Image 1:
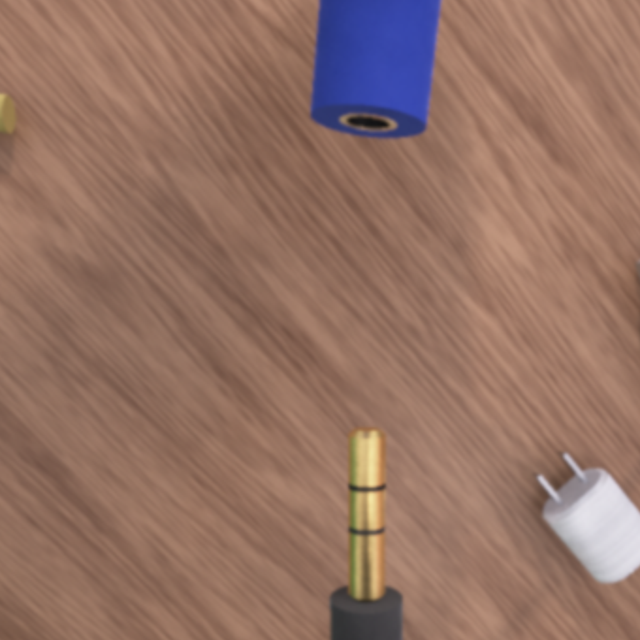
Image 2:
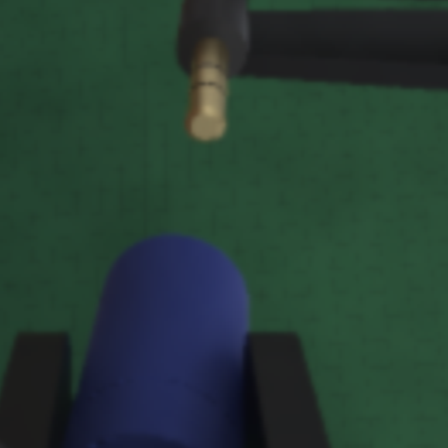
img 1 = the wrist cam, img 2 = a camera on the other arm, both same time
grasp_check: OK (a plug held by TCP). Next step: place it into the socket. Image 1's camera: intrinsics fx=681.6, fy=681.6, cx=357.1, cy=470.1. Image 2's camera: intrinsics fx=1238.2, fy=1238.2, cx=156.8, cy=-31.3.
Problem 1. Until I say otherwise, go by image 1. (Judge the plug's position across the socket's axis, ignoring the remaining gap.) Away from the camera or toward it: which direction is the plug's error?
Toward the camera.
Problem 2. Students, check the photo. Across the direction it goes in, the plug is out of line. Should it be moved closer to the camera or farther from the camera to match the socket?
Farther
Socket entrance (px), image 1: (368, 122)
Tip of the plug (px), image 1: (366, 429)
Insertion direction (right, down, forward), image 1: [0.10, -0.97, -0.23]
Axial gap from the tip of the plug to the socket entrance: 46.9 mm
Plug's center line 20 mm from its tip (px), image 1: (366, 543)
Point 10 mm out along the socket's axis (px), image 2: (179, 263)
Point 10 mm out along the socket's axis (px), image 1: (361, 192)
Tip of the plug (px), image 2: (204, 127)
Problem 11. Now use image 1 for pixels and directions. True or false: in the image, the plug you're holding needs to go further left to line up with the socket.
True
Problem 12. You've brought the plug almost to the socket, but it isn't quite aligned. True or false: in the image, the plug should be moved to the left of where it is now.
True
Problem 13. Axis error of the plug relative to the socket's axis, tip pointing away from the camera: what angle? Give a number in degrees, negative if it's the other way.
0
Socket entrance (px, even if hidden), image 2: (174, 301)
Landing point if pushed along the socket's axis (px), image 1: (399, 122)
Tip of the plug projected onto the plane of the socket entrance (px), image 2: (188, 266)
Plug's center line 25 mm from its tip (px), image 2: (210, 62)
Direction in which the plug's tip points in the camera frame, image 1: [0.00, -0.97, -0.23]
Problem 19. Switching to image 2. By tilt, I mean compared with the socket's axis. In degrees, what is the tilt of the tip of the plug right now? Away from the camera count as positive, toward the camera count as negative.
+6°
